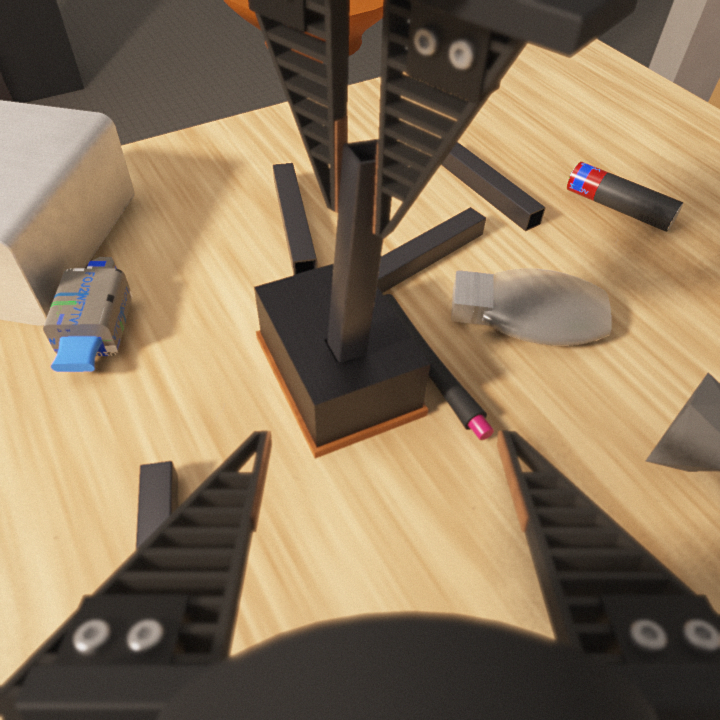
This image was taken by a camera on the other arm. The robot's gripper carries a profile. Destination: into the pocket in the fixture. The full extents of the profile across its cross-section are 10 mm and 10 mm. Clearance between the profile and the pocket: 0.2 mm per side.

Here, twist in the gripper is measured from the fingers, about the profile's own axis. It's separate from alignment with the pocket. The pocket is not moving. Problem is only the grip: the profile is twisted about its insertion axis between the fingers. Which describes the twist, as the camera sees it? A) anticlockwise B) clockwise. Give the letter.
B

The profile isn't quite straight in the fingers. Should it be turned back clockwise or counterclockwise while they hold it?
It should be turned back counterclockwise, 26 degrees.

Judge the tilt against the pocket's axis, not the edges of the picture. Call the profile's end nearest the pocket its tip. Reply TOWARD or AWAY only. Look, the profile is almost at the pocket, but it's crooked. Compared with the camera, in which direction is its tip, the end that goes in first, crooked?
TOWARD

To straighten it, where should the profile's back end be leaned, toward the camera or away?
It should be leaned toward the camera.

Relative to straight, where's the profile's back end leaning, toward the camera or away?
It's leaning away from the camera.

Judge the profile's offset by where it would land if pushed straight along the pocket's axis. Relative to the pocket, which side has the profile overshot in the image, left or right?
Right

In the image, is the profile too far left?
No

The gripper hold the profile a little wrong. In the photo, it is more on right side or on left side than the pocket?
Right side

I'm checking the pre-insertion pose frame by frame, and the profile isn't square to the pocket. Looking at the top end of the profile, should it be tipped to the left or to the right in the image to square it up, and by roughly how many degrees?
To the left, about 4°

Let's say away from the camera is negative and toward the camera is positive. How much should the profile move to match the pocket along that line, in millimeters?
-2 mm

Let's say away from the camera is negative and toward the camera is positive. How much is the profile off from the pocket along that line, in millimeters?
+2 mm

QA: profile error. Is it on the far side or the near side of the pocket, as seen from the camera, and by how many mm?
Near side, 2 mm
